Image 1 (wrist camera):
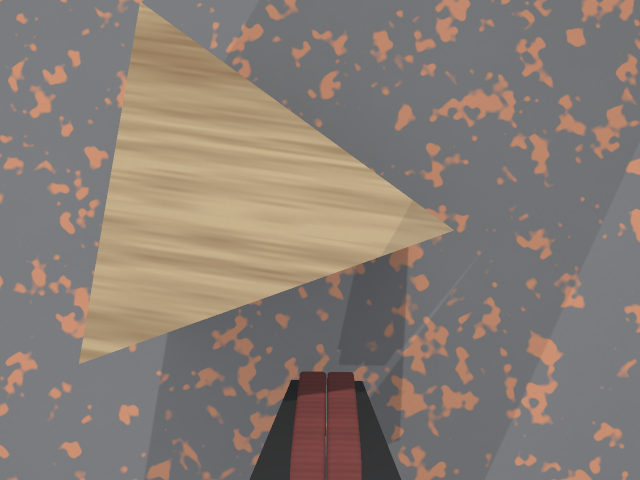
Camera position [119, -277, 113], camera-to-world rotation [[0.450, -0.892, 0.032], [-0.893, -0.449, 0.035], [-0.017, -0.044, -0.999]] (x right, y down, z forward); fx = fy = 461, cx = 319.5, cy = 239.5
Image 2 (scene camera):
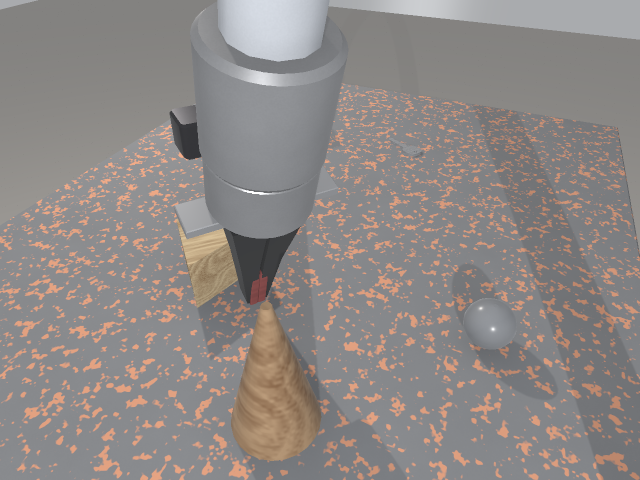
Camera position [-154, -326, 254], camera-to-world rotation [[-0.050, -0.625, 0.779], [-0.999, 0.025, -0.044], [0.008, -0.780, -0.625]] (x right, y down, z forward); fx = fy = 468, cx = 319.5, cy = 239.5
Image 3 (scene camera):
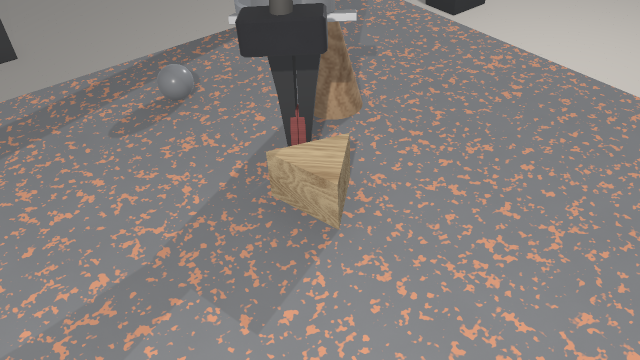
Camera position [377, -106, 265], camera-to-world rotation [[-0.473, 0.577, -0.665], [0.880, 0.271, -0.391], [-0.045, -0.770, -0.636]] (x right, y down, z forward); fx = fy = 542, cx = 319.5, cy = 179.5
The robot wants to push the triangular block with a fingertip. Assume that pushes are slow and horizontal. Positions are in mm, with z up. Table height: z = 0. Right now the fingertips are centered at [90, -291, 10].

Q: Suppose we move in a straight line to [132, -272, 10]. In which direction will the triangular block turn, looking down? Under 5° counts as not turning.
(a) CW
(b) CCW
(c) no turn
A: b
